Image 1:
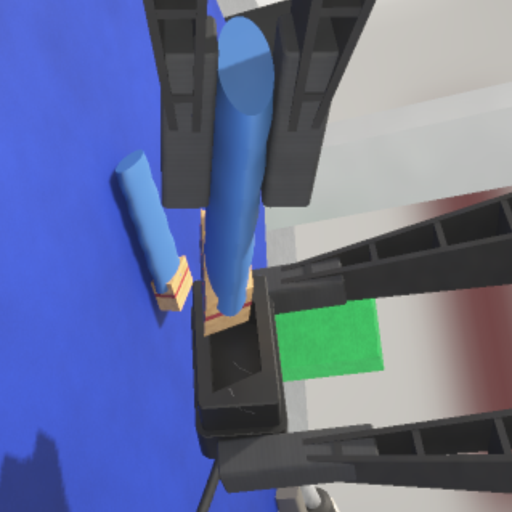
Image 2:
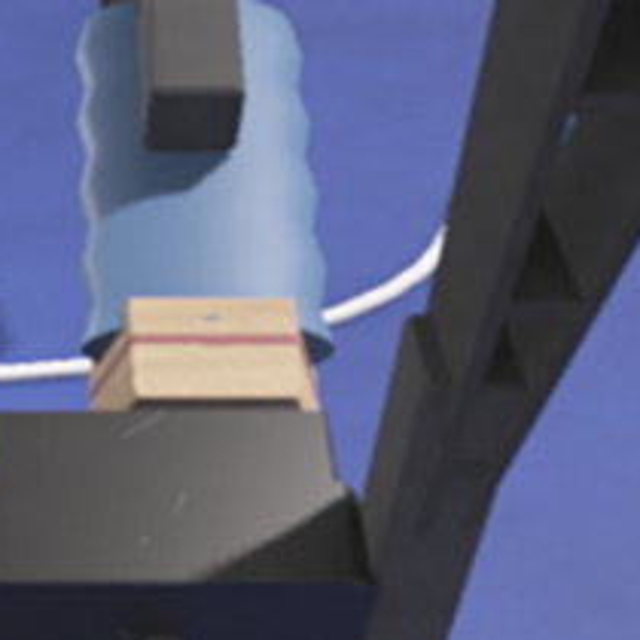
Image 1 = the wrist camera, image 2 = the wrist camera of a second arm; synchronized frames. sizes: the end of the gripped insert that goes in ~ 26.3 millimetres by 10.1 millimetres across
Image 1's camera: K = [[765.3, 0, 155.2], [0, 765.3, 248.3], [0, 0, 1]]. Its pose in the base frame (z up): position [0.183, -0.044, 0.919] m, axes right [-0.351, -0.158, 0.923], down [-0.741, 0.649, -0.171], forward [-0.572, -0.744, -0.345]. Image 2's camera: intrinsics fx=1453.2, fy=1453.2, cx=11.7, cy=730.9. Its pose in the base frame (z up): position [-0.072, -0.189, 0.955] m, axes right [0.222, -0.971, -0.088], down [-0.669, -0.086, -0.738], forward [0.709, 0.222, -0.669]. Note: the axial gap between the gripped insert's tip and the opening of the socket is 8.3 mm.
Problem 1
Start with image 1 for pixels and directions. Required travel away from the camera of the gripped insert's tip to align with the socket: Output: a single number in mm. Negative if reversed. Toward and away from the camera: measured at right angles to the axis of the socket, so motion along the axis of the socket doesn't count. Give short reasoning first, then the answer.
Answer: Image 1: leading end at (223, 290), socket at (233, 337)
Image 2: leading end at (212, 424), socket at (148, 470)
Let g be the gap along the axis, d the offset away from image 1's camera, and s the offset to the right in image 1
s ≈ -1.1 mm
In image 1 it looks 10.9 mm out along the axis: 0.53 g + 0.85 d = 10.9
In image 2 it looks 4.4 mm out along the axis: 0.72 g - 0.11 d + 0.68 s = 4.4
Solving: g = 8.3 mm, d = 7.6 mm
Answer: -7.6
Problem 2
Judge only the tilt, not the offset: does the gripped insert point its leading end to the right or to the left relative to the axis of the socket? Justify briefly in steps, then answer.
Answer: Leading end at (223, 290)
50 mm back along its center line: (238, 127)
If it were straight, that would be at (203, 130)
The difference has a component of 35.6 px to the right
At about 5.56 px/mm, that's 35.6 / 5.56 = 6.4 mm
Its rear end leans asin(6.4 / 50) = 7° that way, so its leading end points to the left
Answer: Left
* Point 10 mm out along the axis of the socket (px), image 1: (230, 313)
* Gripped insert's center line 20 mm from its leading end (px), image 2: (203, 286)
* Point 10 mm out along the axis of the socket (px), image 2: (143, 404)
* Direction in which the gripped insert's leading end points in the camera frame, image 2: [-0.01, 0.90, -0.44]
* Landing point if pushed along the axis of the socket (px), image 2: (218, 479)
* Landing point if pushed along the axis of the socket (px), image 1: (225, 310)
